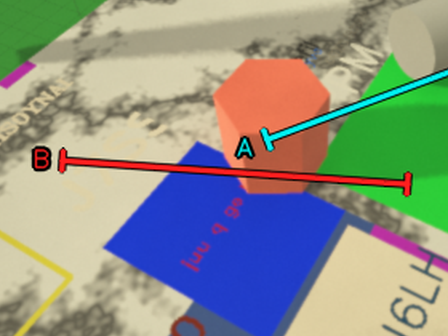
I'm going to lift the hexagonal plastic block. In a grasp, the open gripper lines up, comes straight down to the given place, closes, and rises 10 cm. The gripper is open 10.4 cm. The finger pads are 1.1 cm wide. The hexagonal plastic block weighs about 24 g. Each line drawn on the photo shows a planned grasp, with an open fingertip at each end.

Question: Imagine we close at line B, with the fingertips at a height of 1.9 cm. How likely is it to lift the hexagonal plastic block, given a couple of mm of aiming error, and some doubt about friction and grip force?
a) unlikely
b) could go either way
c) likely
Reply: a
